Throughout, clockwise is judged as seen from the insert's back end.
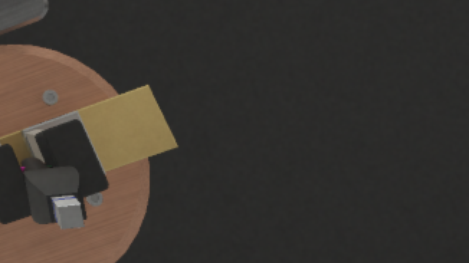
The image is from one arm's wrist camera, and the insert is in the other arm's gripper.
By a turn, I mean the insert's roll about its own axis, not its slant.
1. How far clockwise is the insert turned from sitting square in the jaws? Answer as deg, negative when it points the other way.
-12
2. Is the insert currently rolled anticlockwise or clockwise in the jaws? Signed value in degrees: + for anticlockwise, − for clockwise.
12
